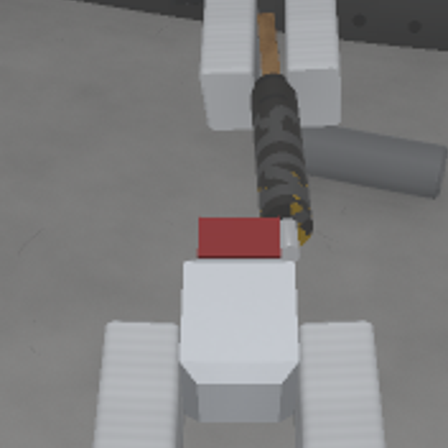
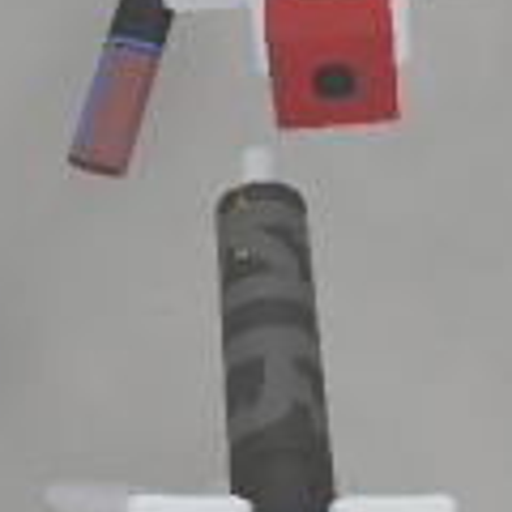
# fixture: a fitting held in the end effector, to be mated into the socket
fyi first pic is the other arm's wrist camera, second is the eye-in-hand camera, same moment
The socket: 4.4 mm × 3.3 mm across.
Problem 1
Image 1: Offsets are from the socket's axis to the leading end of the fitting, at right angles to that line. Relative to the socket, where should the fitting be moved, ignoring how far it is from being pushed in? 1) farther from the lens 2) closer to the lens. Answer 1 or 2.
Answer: 2

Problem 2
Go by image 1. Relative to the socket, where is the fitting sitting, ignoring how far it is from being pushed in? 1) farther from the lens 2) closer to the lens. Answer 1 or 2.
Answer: 1

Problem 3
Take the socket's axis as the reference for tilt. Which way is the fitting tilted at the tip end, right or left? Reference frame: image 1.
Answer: Right

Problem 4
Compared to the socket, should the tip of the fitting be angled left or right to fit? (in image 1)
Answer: Left.

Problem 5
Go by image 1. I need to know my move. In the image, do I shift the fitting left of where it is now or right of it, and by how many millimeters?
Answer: Left of it, 6.5 mm

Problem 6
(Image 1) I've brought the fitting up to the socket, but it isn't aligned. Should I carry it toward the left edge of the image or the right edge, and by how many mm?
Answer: The left edge, 6.5 mm

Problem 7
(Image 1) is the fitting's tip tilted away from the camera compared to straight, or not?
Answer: no

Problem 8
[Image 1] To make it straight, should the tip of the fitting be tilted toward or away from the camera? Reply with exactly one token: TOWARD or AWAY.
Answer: AWAY
